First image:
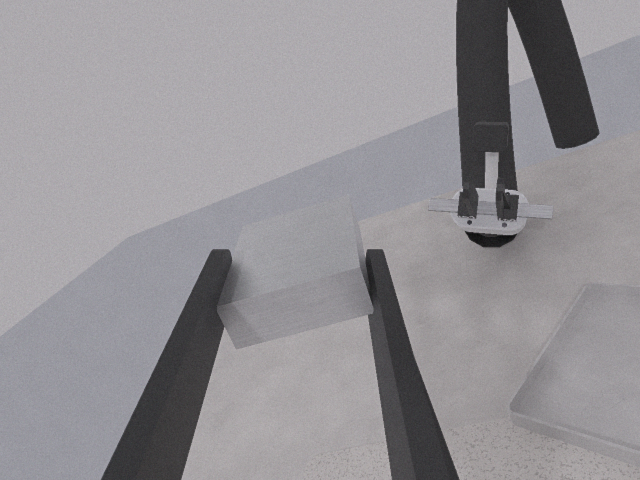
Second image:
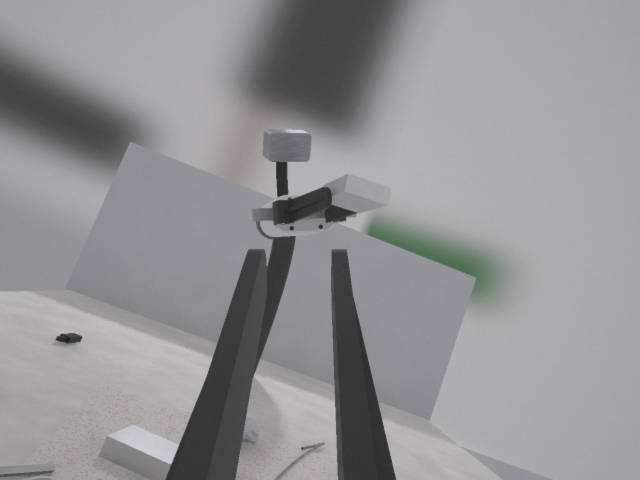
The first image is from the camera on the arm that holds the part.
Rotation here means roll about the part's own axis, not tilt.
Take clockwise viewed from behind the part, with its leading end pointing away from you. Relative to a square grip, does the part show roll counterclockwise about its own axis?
Yes
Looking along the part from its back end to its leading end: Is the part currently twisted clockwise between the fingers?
No
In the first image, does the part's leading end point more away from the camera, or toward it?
Away
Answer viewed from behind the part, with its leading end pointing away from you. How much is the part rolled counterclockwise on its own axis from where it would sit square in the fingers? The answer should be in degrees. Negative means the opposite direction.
18
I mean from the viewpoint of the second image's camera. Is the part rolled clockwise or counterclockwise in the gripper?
Clockwise
